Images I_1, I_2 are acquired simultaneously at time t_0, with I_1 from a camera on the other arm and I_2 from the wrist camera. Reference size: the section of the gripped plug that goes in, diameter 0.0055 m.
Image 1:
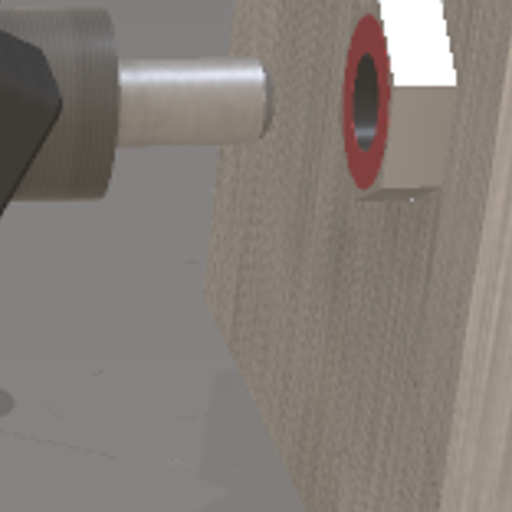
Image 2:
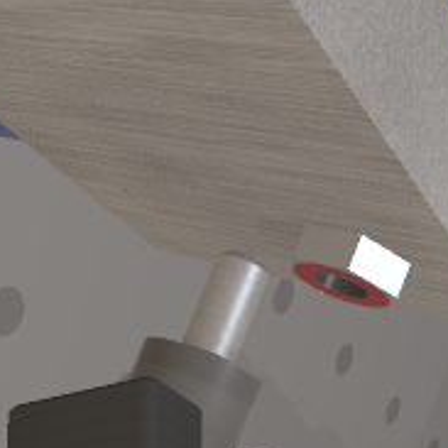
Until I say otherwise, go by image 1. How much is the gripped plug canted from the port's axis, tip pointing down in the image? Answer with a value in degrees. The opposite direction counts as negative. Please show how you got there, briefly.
Tip at (267, 100)
10 mm back along its center line: (115, 103)
If it were straight, that would be at (115, 104)
The difference has a component of 1.3 px up in the image
At about 15.77 px/mm, that's 1.3 / 15.77 = 0.1 mm
Its tail end leans asin(0.1 / 10) = 1° that way, so its tip points down in the image
Answer: 1
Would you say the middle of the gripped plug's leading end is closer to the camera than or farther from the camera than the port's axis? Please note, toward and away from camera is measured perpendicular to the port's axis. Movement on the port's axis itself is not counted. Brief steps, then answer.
Image 1: tip at (267, 100), port at (366, 102)
Image 2: tip at (245, 259), port at (341, 285)
Let g be the gap along the axis, d the offset away from image 1's camera, and s the offset downward in image 1
s ≈ -0.3 mm
In image 1 it looks 6.3 mm out along the axis: 0.96 g + 0.26 d = 6.3
In image 2 it looks -9.5 mm across the axis (right is positive): -0.78 d - 0.63 s = -9.5
Solving: g = 3.2 mm, d = 12.4 mm
Answer: Farther
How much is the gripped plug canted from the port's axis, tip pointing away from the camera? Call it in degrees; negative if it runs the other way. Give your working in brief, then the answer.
Tip at (267, 100)
10 mm back along its center line: (115, 103)
If it were straight, that would be at (115, 104)
The difference has a component of 0.2 px farther from the camera
At about 3.1 px/mm, that's 0.2 / 3.1 = 0.1 mm
Its tail end leans asin(0.1 / 10) = 1° that way, so its tip points closer to the camera
Answer: -1
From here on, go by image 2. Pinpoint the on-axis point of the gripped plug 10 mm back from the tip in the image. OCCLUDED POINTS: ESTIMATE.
(207, 353)
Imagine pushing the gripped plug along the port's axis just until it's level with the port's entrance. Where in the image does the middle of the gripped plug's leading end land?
(257, 230)
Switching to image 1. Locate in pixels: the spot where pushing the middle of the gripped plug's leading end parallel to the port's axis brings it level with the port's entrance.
(314, 99)
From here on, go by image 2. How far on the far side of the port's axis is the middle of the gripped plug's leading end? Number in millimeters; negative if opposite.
-7.5
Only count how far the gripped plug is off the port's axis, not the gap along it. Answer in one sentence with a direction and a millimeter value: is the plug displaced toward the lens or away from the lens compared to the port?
It is displaced 7.5 mm toward the lens.
